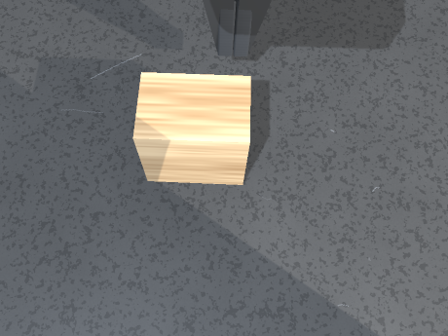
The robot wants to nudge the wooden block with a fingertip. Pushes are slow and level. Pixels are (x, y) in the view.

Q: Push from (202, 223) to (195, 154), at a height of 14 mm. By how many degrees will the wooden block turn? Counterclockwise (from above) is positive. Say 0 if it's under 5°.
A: 0
